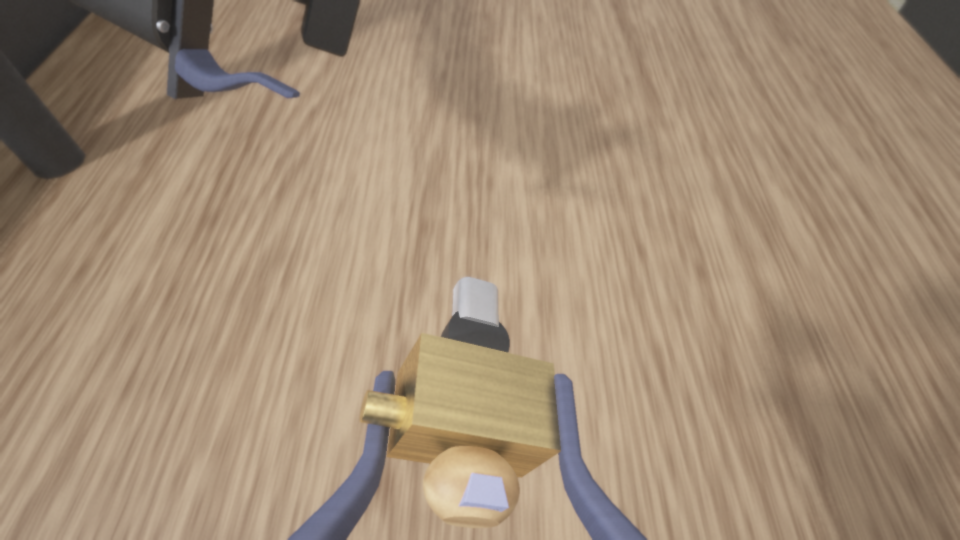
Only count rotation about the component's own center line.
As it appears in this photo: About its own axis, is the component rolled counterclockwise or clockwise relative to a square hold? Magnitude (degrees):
clockwise, 21.7 degrees
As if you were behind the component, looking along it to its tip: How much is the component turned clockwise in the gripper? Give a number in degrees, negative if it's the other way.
+21.7
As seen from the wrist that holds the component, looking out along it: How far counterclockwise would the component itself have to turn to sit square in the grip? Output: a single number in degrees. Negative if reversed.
+21.7
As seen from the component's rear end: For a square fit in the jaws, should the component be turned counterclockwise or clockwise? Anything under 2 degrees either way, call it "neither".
counterclockwise
